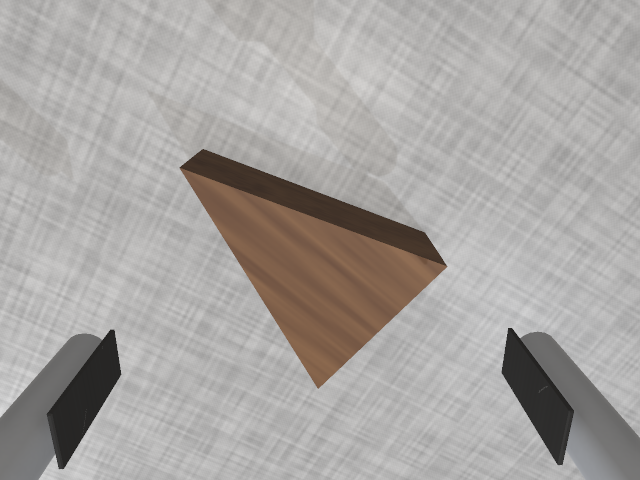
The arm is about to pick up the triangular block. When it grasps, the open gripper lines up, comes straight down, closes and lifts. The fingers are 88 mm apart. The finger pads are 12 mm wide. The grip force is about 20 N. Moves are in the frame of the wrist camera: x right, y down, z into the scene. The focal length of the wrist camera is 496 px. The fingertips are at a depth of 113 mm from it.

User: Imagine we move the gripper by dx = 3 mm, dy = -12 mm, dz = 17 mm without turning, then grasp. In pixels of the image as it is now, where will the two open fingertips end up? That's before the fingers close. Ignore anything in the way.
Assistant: (156, 290) and (491, 289)

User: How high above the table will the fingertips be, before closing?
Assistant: 36 mm

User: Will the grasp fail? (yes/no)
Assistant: yes

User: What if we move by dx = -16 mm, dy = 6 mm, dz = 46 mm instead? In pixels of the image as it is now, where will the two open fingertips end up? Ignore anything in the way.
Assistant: (126, 339) and (402, 338)

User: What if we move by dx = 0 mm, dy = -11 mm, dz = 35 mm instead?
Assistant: (166, 286) and (461, 286)
